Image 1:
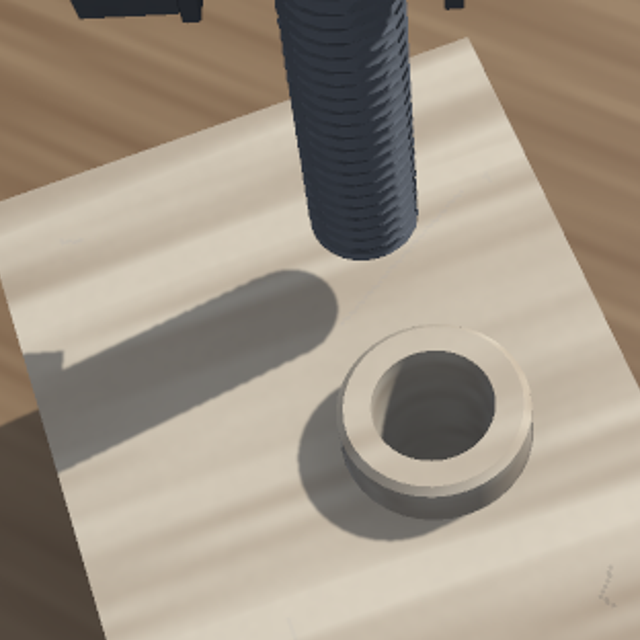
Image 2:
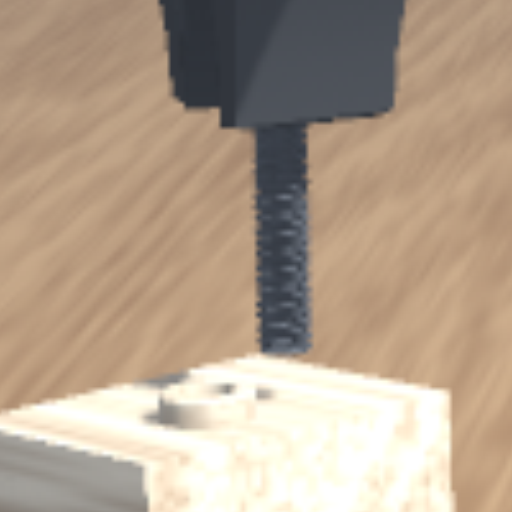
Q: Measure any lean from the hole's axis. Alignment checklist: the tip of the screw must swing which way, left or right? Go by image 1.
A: right
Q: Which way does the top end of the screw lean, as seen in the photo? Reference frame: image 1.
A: Right
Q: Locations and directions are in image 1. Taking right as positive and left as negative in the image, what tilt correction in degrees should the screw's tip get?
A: 2.2°
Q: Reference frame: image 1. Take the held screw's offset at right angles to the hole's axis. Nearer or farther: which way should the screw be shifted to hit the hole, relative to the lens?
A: Nearer
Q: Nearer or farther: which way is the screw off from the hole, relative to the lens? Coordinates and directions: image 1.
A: Farther
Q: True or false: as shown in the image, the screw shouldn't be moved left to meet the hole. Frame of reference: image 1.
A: True
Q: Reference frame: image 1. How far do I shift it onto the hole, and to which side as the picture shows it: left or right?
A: 2.0 mm to the right
